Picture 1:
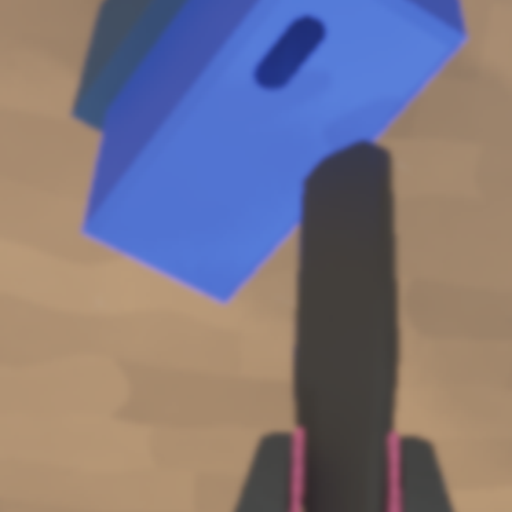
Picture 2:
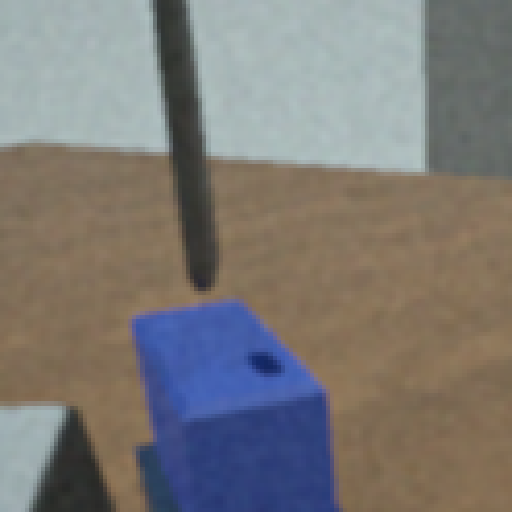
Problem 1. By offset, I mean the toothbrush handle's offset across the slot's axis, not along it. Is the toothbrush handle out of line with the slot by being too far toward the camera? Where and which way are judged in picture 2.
Yes

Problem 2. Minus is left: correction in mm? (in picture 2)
9.4 mm
